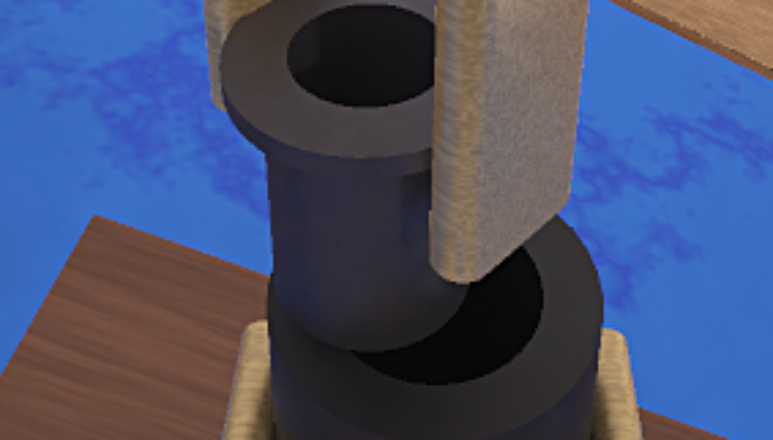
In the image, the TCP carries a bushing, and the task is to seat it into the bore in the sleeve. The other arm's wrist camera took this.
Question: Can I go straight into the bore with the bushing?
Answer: Not yet. Move the bushing 5.4 mm right and 1.7 mm closer to the camera. Then guide it straight in.
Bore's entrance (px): x=434, y=290
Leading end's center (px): x=372, y=268
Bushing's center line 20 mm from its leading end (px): x=369, y=89
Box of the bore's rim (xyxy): [326, 209, 543, 384]
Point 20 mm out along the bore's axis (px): x=437, y=111
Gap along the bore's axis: 0.8 mm
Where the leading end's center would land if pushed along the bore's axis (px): x=372, y=274
